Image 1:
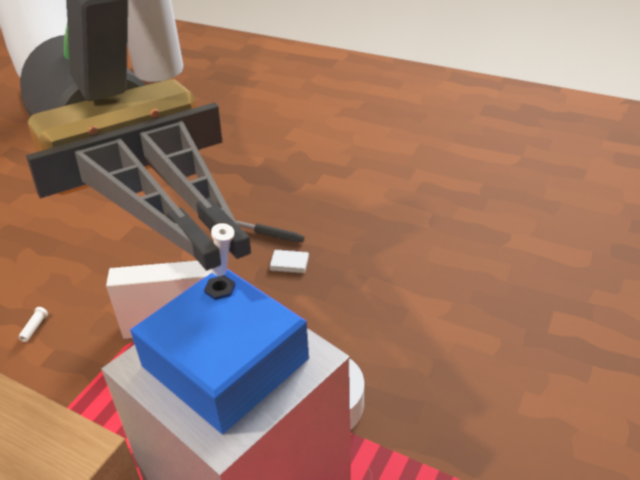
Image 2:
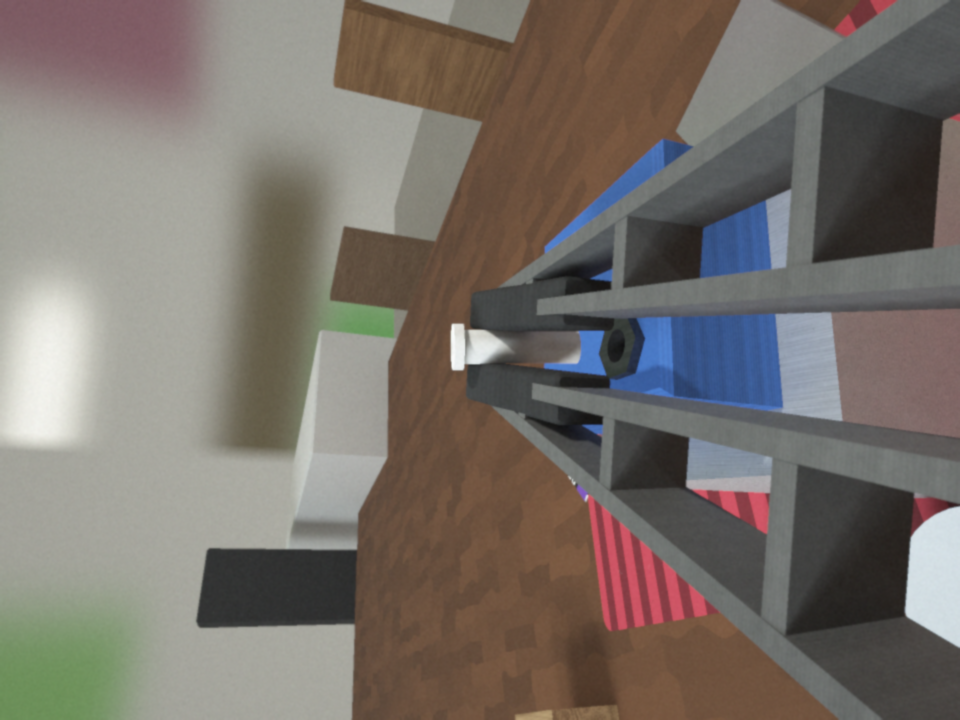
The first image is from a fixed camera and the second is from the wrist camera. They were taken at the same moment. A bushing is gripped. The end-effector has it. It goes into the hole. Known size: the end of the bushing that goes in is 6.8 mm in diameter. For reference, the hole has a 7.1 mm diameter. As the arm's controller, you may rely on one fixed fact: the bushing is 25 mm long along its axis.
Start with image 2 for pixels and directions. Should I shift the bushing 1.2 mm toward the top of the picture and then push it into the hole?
No. Swing the bushing's back end 7° toward the top of the picture and 11° to the near side, pivoting on its tip. Then make that move, and guide it straight in.
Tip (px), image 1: (219, 270)
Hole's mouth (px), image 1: (219, 285)
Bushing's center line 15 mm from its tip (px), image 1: (221, 247)
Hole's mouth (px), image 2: (616, 345)
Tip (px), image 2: (576, 346)
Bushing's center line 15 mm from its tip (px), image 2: (503, 346)
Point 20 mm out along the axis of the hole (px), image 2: (527, 334)
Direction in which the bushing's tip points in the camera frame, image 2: [0.99, 0.00, 0.11]
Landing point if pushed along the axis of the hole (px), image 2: (615, 351)
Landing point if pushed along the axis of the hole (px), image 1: (221, 284)
